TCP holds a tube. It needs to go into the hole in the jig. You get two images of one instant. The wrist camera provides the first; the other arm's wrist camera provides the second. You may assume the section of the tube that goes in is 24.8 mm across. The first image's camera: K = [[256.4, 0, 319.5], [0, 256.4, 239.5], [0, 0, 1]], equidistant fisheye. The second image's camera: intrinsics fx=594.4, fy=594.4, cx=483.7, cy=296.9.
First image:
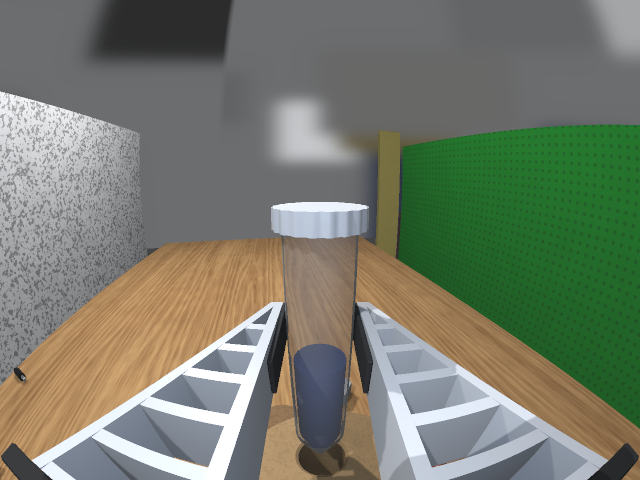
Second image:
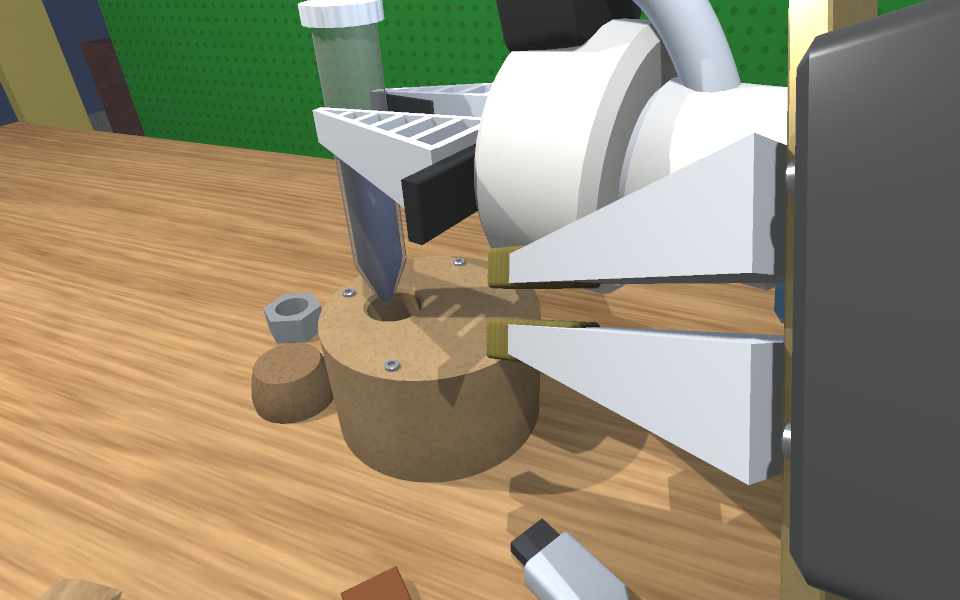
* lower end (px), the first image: (319,449)
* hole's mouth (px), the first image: (322,455)
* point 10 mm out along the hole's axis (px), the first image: (322,447)
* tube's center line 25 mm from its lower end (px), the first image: (319,426)
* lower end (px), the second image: (386,300)
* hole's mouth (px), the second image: (393,304)
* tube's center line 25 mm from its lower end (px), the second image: (379,255)
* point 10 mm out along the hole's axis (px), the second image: (391,286)
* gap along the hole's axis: 2 mm
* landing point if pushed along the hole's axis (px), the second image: (387,303)
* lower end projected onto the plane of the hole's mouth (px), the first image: (319,450)
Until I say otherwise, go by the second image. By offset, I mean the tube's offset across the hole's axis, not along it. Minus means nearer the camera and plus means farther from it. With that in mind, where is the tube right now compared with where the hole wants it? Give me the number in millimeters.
+2 mm
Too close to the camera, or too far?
Too far.
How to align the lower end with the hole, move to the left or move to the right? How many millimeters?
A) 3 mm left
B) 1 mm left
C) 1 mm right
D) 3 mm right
D
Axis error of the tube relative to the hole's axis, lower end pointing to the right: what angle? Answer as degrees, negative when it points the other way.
0
